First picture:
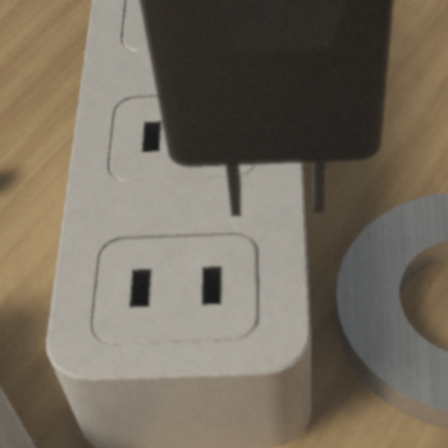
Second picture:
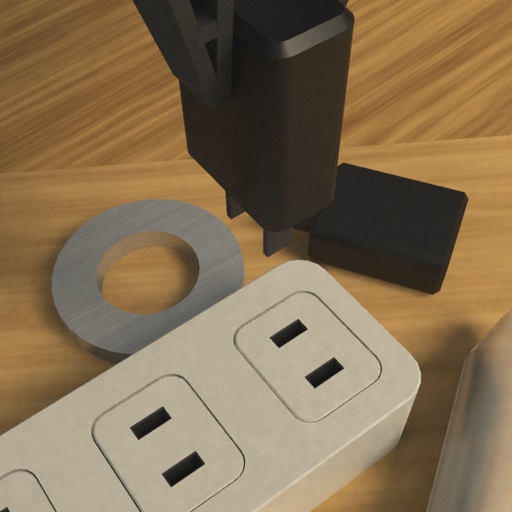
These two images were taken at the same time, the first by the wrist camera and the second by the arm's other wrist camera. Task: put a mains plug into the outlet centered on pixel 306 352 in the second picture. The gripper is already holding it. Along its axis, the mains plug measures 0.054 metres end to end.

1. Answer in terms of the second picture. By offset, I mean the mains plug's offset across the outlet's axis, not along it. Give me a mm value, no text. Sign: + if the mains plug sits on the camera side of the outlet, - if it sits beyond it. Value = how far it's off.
-15

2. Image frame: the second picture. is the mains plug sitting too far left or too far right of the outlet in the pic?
too far left
